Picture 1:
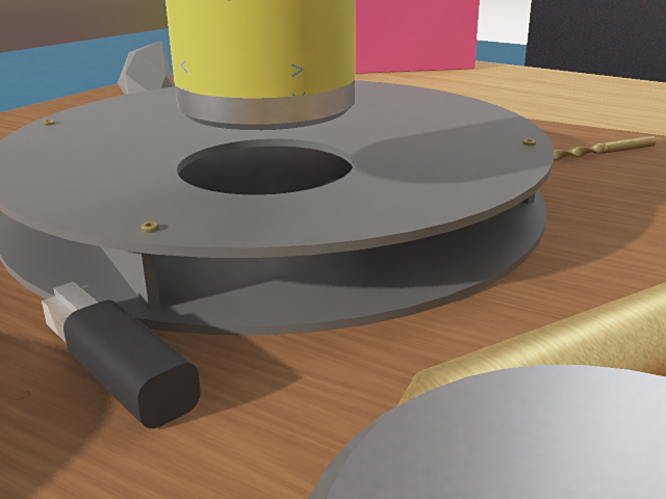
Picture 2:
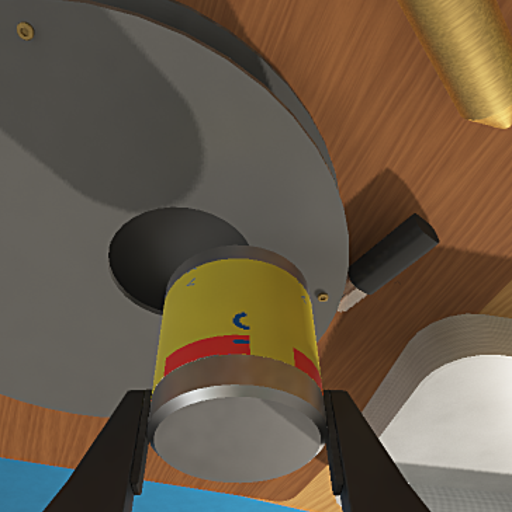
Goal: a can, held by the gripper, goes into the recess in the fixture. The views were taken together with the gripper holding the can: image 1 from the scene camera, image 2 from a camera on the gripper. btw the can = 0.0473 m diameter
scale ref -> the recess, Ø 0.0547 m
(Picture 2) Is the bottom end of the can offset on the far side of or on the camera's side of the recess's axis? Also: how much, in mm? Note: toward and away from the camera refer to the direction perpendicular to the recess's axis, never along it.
Camera's side, 9.2 mm
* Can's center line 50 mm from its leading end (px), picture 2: (237, 427)
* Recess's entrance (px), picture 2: (181, 268)
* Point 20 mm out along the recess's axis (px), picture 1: (262, 100)
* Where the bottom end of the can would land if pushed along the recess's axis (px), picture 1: (271, 187)
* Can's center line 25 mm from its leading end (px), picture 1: (262, 11)
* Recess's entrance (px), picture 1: (266, 163)
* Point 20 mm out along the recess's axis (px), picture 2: (177, 306)
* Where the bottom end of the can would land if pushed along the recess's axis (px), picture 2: (237, 253)
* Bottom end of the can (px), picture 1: (267, 108)
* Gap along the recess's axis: 22.8 mm
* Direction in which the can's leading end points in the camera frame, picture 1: [0.01, 0.91, 0.42]
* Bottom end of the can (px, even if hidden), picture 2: (237, 297)
